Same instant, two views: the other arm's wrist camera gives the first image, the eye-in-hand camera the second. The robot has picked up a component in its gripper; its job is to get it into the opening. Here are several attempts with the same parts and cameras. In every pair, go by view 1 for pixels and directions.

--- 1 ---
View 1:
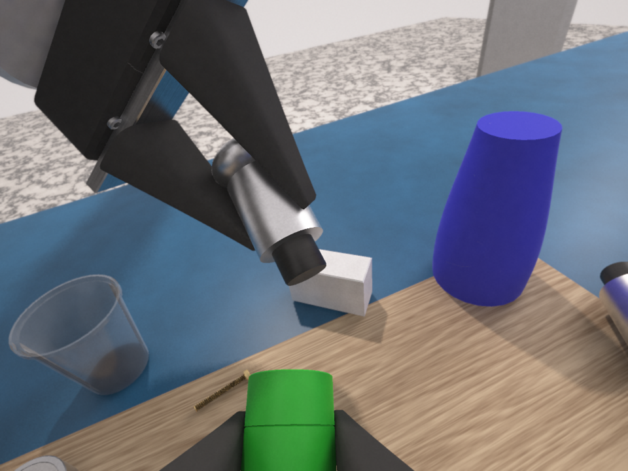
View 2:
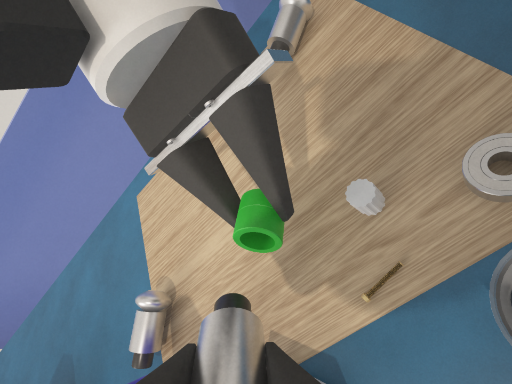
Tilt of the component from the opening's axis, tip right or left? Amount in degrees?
right, 27 degrees

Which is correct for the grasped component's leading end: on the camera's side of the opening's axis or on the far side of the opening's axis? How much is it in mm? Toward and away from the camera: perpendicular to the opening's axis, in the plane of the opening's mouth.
camera's side, 4 mm
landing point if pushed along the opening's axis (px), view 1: (307, 374)
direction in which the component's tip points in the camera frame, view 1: [0.45, 0.85, -0.28]
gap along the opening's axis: 31 mm

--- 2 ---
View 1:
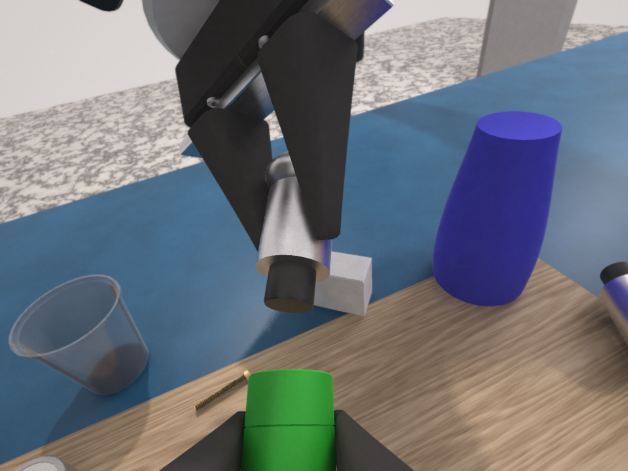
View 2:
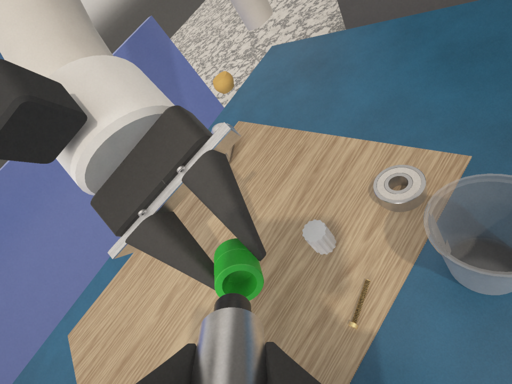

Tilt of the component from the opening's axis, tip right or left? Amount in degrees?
left, 5 degrees

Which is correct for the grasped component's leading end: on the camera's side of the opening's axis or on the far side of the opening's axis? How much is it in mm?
camera's side, 8 mm
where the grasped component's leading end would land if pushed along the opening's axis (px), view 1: (286, 372)
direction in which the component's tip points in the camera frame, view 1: [-0.08, 0.87, -0.48]
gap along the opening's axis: 19 mm
